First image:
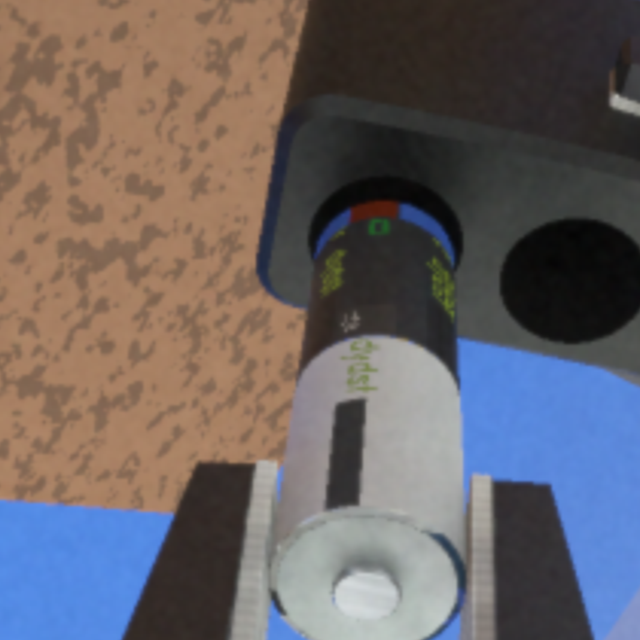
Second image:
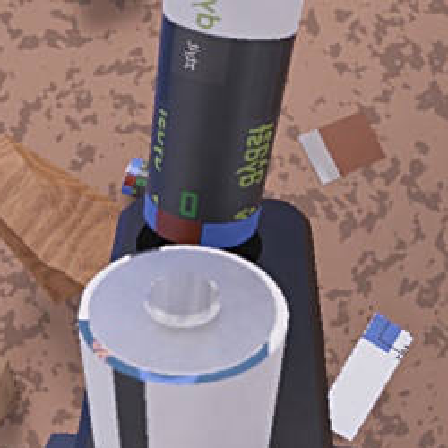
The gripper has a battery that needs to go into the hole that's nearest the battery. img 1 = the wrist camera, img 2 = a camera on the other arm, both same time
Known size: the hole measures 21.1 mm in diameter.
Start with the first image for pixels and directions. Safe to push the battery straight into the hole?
No. Swing the battery's rear end 5° away from the camera, pivoting on its tip. Then guide it straight in.
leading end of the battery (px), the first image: (384, 262)
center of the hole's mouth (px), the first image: (385, 243)
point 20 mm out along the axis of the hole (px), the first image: (380, 327)
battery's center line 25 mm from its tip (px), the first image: (379, 359)
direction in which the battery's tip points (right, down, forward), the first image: [0.06, -0.69, 0.72]
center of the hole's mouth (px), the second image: (199, 242)
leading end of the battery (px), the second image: (200, 217)
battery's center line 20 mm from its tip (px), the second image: (216, 110)
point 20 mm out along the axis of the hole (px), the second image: (201, 139)
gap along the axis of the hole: 5.1 mm
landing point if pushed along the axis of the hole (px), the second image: (199, 242)
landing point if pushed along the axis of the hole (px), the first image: (385, 242)
